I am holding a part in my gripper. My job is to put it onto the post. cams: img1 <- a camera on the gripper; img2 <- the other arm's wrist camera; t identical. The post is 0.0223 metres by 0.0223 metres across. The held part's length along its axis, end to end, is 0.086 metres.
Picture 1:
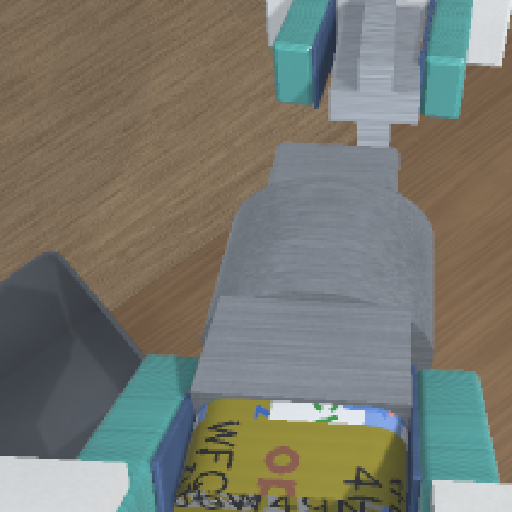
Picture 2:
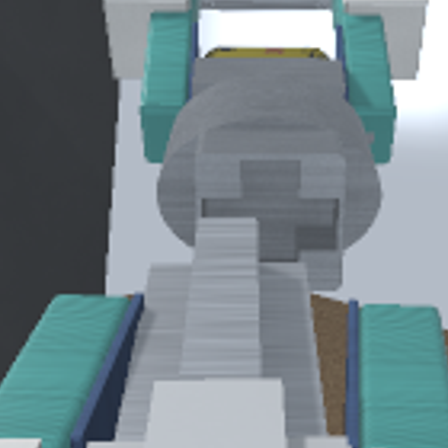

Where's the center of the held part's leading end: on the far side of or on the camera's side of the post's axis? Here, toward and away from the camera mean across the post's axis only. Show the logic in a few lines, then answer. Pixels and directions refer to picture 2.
Picture 2: leading end at (270, 225), post at (229, 288)
Picture 1: leading end at (338, 196), post at (374, 107)
Let g be the gap along the axis, d the offset away from picture 2's camera, and s the offset to the right in picture 2
s ≈ 6.7 mm
In picture 2 it looks 11.5 mm out along the axis: 0.43 g - 0.9 d + 0.05 s = 11.5
In picture 1 it looks 19.1 mm out along the axis: 0.5 g + 0.86 d + 0.03 s = 19.1
Solving: g = 32.5 mm, d = 3.1 mm
Final answer: far side
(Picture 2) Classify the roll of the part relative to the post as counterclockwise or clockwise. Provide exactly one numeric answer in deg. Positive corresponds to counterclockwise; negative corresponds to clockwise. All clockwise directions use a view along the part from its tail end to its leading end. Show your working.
Across its leading end, its midline runs from (195, 225) to (344, 225)
Matched to the post, that would run from (195, 225) to (344, 225)
So it's rolled about 0°
Final answer: 0
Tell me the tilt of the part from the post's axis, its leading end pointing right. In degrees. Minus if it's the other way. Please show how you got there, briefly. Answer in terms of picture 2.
Leading end at (270, 225)
50 mm back along its center line: (268, 139)
If it were straight, that would be at (265, 140)
The difference has a component of 3.3 px right
At about 4.52 px/mm, that's 3.3 / 4.52 = 0.7 mm
Its tail end leans asin(0.7 / 50) = 1° that way, so its leading end points left
Final answer: -1
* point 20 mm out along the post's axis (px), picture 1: (371, 153)
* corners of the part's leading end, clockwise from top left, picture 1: (276, 140), (400, 146), (394, 245), (284, 239)
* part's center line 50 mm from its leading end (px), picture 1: (315, 362)
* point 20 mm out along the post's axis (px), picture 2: (230, 236)
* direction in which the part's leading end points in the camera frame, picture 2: [0.05, 0.46, -0.88]
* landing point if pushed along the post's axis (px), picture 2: (275, 307)
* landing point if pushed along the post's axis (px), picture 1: (347, 117)
